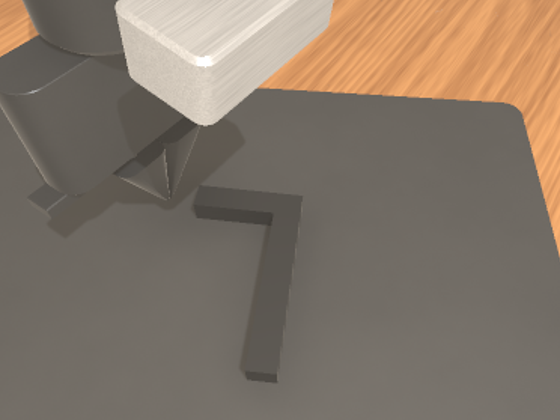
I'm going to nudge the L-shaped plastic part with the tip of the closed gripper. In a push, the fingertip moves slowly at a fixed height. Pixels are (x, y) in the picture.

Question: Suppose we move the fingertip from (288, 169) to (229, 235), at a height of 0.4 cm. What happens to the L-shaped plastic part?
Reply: It slides, and turns counterclockwise by about 20° (seen from above).
